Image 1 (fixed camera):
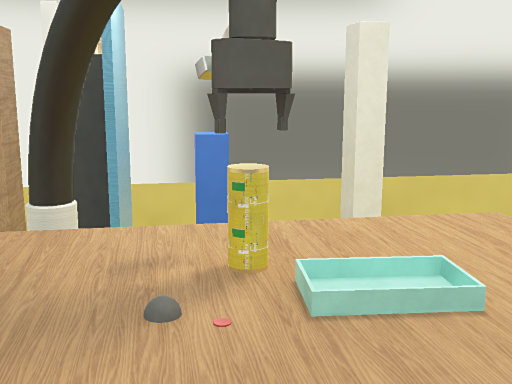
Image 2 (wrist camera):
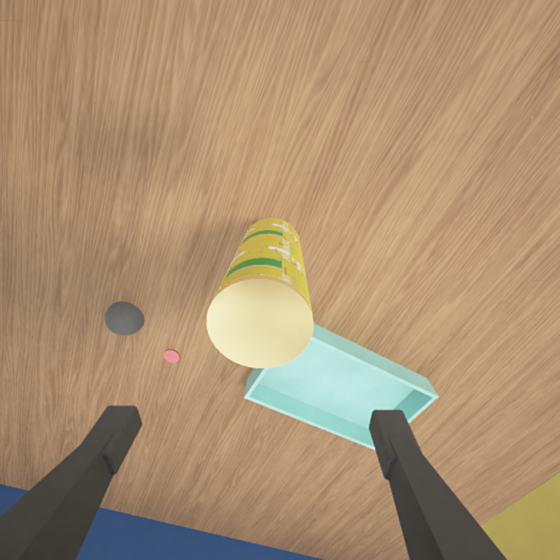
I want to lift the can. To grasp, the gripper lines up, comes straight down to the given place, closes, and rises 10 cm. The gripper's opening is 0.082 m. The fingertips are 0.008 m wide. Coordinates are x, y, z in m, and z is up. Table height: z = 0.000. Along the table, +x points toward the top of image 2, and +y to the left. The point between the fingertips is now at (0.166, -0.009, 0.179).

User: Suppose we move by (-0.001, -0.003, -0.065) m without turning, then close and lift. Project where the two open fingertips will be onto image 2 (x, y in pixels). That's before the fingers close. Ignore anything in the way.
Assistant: (200, 317) and (342, 318)

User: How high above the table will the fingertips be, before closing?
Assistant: 0.113 m

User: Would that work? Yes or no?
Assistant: Yes

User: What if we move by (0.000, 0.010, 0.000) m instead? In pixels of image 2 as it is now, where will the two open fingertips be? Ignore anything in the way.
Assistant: (113, 415) and (341, 418)
